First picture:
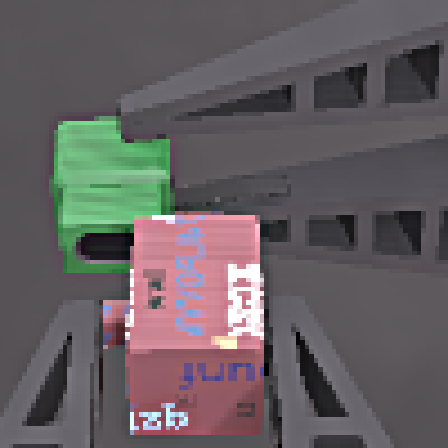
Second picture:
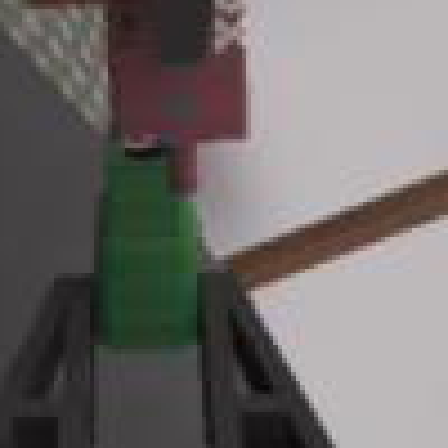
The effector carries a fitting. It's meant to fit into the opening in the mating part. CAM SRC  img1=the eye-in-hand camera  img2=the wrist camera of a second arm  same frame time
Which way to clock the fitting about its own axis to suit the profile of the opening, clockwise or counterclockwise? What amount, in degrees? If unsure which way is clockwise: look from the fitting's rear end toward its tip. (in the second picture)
0.0 deg
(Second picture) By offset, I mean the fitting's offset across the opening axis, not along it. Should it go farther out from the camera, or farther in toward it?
Farther out from the camera, 11 mm.
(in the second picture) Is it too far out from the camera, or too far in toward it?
Too far in toward the camera, 11 mm.
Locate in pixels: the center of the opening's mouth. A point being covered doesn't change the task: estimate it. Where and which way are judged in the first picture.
x=111, y=248
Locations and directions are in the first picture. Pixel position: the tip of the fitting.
x=197, y=221
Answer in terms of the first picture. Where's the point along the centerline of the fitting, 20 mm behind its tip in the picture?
x=196, y=326
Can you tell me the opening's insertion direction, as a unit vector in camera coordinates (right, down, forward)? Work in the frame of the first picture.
[0.01, -0.61, 0.79]
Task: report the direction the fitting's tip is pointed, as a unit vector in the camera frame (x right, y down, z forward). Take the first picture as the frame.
[0.04, -0.65, 0.76]
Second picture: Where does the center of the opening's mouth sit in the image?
x=143, y=142
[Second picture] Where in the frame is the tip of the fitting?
x=182, y=182
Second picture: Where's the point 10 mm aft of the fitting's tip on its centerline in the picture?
x=177, y=93
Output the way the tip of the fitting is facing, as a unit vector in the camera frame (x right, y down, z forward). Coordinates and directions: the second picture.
[0.08, 0.89, 0.45]
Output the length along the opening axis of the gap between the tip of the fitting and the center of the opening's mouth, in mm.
0
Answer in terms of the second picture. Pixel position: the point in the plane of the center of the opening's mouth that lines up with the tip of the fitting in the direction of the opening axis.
x=182, y=184
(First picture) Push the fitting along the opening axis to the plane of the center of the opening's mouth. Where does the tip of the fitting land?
x=197, y=220
